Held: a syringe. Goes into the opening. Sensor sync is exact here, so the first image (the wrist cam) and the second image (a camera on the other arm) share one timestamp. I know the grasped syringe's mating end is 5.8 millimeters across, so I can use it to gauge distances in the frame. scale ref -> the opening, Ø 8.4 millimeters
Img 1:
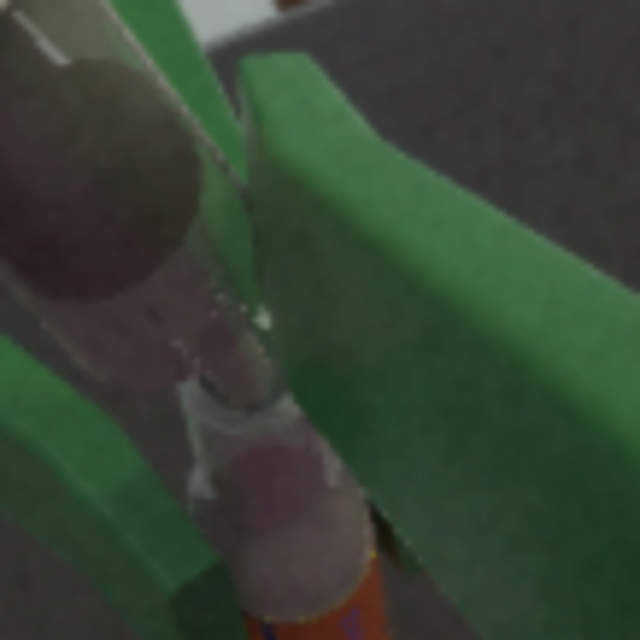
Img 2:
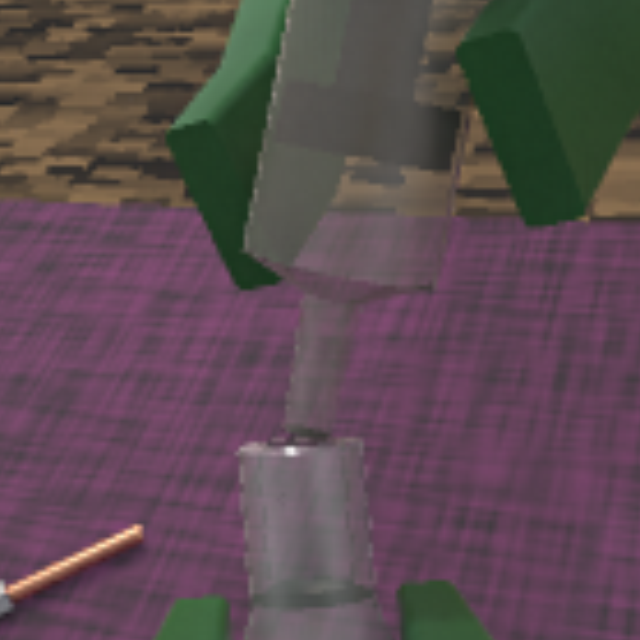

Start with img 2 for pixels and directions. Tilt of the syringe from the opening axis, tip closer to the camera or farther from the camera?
farther

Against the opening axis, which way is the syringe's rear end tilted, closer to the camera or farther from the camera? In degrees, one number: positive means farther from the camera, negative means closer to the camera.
-8

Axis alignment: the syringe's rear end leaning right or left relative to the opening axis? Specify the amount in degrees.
16° right

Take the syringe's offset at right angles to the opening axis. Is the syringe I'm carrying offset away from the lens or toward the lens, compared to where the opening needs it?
It's offset away from the lens.
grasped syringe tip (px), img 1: (248, 378)
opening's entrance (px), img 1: (246, 366)
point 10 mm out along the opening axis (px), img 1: (231, 296)
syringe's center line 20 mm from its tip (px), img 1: (144, 252)
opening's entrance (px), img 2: (299, 443)
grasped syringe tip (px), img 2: (306, 432)
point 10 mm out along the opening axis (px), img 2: (291, 340)
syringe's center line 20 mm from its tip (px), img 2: (345, 234)
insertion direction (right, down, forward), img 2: [0.08, 0.99, -0.07]
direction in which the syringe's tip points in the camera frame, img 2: [-0.18, 0.98, 0.08]
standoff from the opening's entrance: 1 mm
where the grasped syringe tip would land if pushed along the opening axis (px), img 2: (307, 441)
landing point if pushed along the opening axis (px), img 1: (250, 384)

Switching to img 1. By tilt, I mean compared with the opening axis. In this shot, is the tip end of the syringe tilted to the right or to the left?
It's tilted to the right.
